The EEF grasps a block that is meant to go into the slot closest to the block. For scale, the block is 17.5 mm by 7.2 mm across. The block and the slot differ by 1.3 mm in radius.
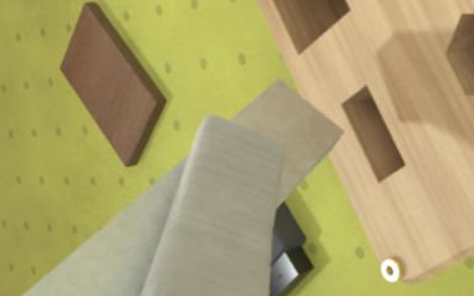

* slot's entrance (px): (372, 134)
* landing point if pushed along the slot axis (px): (357, 102)
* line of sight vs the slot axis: 45°

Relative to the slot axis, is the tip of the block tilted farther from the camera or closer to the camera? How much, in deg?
farther, 5°
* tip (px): (305, 114)
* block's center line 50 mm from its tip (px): (133, 278)

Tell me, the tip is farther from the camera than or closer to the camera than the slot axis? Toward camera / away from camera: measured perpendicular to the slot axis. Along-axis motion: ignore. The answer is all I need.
farther

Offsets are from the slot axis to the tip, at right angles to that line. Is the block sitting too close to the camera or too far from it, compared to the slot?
Too far

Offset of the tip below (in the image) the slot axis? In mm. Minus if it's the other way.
-7.7

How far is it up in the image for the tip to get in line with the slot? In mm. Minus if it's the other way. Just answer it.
-7.7
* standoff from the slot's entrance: 15.3 mm
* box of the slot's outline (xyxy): [340, 84, 405, 183]

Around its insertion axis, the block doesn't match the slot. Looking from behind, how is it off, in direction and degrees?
Counter-clockwise by 12°

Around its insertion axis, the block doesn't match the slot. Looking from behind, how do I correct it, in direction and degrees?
Clockwise by 12°

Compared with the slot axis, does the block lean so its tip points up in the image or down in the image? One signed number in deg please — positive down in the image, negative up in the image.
-23

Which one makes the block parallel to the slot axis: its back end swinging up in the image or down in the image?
up
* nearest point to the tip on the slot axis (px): (321, 148)
